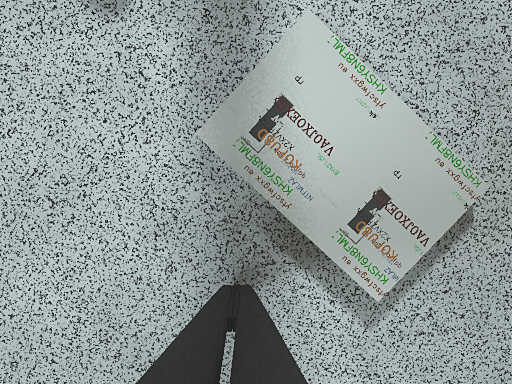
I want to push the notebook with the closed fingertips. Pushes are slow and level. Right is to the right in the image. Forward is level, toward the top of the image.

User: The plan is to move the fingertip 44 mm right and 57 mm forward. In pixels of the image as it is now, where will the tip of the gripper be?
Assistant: [310, 195]

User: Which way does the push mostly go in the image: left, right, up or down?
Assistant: up

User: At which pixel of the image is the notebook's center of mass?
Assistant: [341, 161]

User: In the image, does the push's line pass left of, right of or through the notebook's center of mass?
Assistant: Through it

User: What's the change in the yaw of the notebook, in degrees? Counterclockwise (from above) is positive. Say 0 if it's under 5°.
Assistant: 0

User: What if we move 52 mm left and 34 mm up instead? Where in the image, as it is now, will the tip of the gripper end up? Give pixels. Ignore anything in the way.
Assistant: [121, 321]
